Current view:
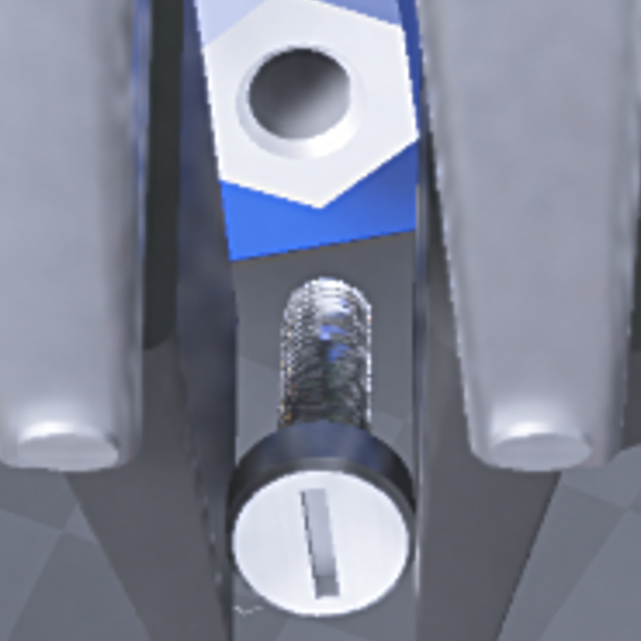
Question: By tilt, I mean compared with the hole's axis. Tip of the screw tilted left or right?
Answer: Right
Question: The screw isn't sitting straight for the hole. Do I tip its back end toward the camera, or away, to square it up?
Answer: Away
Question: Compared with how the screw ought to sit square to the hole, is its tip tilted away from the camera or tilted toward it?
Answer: Away from the camera
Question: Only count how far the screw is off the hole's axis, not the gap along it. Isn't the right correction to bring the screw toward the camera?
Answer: Yes
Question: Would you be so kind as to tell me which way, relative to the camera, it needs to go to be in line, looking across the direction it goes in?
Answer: Toward the camera
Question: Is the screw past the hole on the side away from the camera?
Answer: Yes
